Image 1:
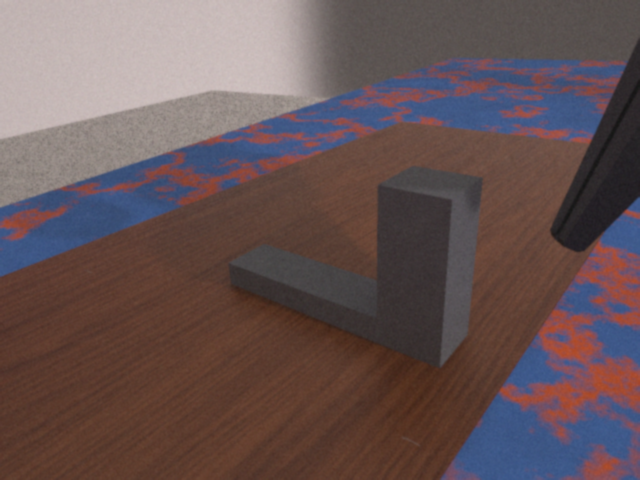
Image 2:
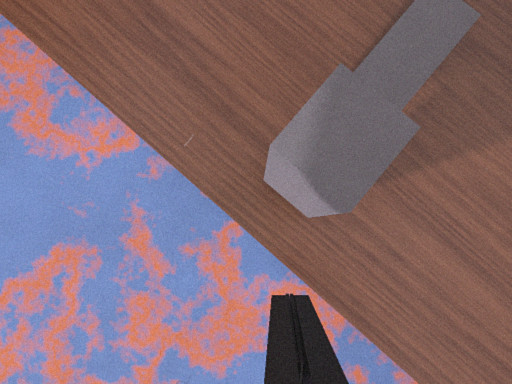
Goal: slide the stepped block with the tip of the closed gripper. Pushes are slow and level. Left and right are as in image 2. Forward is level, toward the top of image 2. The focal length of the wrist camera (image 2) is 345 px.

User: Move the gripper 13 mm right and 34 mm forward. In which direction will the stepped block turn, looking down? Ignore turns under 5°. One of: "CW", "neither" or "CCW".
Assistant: neither
